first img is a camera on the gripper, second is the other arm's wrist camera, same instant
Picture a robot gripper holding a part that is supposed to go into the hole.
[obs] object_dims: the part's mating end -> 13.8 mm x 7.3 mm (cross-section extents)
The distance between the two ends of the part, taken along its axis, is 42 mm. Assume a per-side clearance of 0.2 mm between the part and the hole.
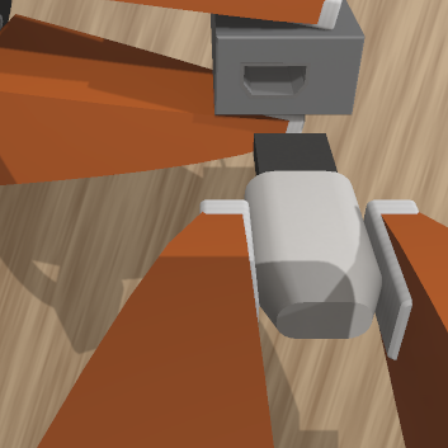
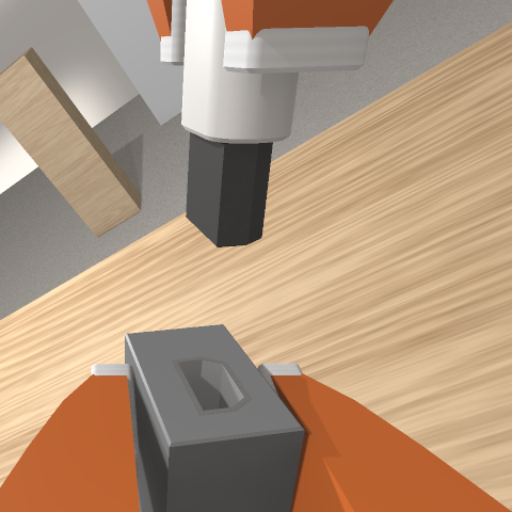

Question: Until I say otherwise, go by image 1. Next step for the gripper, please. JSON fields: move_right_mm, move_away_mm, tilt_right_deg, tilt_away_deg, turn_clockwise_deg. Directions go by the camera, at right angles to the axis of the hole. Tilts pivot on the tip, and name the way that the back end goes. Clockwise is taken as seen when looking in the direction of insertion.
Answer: {"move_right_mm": 0.0, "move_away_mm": 0.0, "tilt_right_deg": 0, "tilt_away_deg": 0, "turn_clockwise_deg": 0}
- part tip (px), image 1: [288, 148]
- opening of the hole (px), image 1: [274, 80]
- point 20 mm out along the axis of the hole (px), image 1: [284, 128]
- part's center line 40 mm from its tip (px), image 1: [322, 312]
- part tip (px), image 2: [223, 230]
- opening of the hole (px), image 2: [211, 382]
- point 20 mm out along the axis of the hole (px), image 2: [220, 273]
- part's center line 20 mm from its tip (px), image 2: [236, 83]
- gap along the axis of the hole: 27 mm
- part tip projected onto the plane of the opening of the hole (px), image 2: [211, 382]
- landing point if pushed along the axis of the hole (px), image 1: [274, 80]
